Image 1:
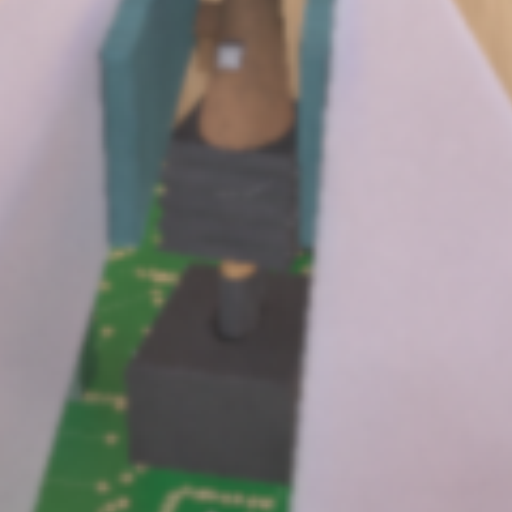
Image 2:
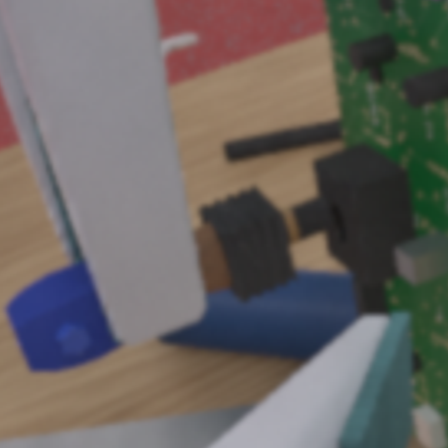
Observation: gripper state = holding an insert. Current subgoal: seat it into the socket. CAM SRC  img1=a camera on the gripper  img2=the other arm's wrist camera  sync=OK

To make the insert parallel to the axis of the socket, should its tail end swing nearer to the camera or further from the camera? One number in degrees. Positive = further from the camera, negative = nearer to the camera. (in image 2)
-4

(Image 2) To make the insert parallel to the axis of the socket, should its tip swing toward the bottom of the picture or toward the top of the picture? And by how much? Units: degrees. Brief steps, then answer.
Tip at (326, 211)
50 mm back along its center line: (48, 326)
If it were straight, that would be at (46, 317)
The difference has a component of 8.9 px toward the bottom of the picture
At about 6.41 px/mm, that's 8.9 / 6.41 = 1.4 mm
Its tail end leans asin(1.4 / 50) = 2° that way, so its tip points toward the top of the picture
=> 2 degrees down

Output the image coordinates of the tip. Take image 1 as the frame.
(239, 319)

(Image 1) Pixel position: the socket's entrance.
(235, 318)

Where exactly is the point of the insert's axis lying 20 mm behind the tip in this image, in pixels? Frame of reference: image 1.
(247, 119)

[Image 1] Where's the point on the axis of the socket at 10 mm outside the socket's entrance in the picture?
(232, 223)

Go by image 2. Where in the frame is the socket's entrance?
(338, 224)

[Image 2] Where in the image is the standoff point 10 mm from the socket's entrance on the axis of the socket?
(286, 244)

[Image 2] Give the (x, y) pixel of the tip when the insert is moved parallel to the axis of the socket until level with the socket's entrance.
(333, 209)

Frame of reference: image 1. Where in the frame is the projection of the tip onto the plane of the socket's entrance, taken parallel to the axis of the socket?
(240, 333)
